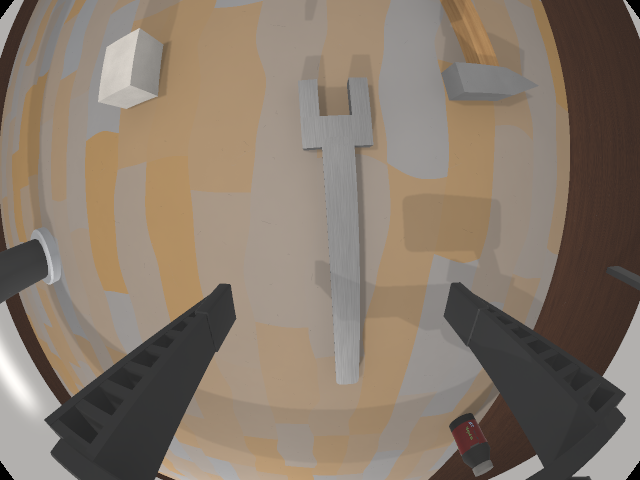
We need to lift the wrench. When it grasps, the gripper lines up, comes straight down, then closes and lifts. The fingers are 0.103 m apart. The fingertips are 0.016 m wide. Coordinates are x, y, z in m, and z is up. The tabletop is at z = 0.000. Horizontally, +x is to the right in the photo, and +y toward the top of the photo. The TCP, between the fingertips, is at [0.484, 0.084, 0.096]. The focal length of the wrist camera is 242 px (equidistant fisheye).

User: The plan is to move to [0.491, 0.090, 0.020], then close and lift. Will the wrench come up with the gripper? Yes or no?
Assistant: No

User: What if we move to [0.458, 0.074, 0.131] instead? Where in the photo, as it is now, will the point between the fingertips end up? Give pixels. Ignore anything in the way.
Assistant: [275, 375]

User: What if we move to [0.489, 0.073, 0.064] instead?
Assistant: [346, 292]
